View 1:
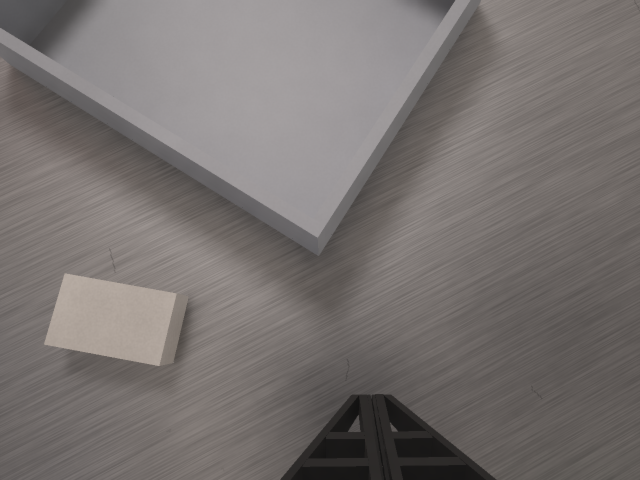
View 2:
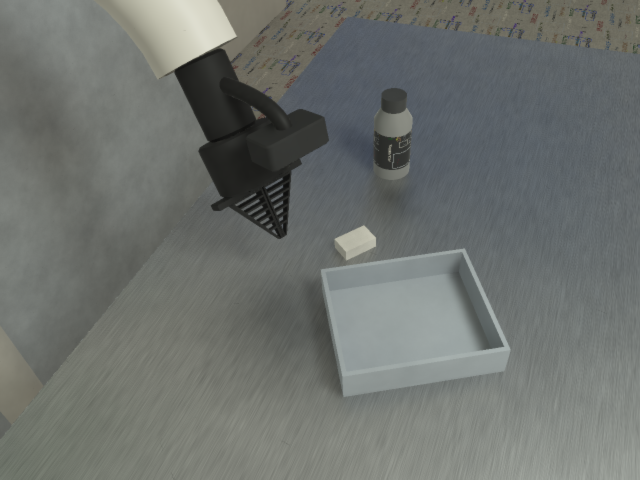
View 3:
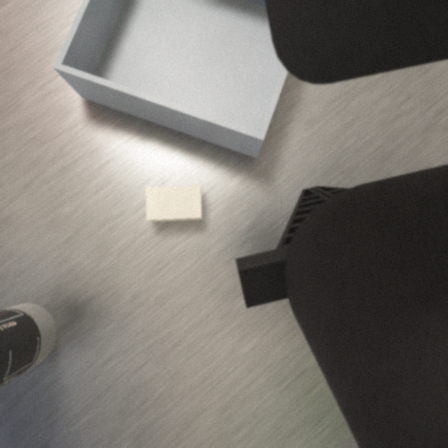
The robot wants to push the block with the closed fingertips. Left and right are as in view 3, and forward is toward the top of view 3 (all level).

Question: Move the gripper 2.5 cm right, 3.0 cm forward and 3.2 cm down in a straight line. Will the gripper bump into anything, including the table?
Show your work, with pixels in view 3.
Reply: Path of the gripper's tip: [310, 192] to [330, 157]
Height above the table: 5.4 cm to 2.2 cm
Nothing is in the way.
Answer: No
